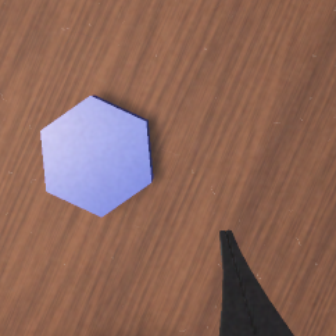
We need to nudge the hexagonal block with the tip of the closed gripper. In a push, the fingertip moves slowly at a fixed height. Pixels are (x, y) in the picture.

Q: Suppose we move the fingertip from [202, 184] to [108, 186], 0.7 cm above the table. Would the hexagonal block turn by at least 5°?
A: Yes.
